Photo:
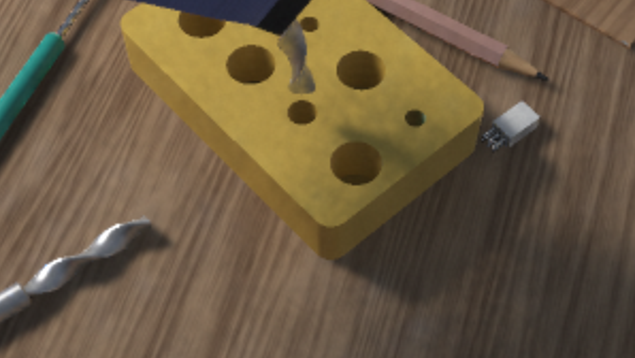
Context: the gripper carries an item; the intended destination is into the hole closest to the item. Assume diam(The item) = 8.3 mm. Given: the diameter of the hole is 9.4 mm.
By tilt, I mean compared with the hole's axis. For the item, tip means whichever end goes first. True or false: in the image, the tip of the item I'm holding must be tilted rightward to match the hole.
False
